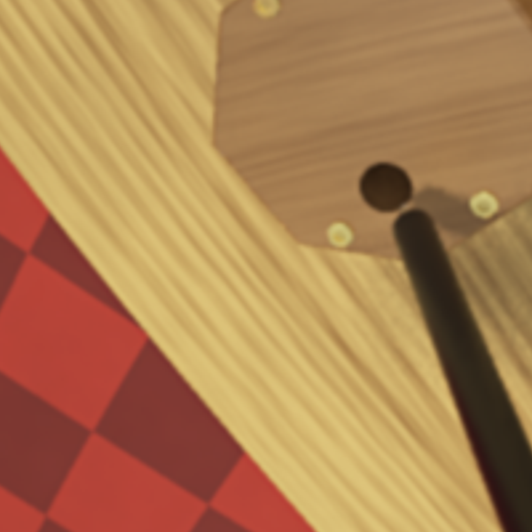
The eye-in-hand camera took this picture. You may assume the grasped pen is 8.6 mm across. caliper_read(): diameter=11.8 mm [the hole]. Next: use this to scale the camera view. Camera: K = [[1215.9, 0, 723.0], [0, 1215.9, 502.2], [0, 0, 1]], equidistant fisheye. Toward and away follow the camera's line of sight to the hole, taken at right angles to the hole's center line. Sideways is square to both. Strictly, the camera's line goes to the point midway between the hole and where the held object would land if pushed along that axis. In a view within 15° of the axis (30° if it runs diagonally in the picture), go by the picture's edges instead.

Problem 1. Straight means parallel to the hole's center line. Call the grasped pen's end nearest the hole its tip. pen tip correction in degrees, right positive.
18

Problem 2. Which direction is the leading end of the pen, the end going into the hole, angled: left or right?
left

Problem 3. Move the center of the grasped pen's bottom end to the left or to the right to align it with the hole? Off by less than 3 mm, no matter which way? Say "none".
Left

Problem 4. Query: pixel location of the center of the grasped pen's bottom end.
(404, 205)

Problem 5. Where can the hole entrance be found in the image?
(385, 187)

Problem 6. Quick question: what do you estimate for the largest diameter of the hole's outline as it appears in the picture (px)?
55

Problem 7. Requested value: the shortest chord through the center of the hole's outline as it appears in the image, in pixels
50

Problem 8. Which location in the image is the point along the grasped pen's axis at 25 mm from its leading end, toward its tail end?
(424, 257)

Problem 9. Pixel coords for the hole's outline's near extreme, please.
(397, 165)

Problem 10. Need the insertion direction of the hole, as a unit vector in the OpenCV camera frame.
[-0.03, -0.61, 0.79]

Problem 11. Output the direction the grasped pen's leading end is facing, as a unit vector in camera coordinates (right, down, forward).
[-0.37, -0.59, 0.72]

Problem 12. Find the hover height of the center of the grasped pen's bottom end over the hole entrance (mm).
6.3

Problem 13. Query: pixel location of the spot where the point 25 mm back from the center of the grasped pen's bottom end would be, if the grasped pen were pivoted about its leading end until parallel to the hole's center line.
(378, 259)

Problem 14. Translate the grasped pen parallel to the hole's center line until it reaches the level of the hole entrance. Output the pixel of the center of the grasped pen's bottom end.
(410, 193)
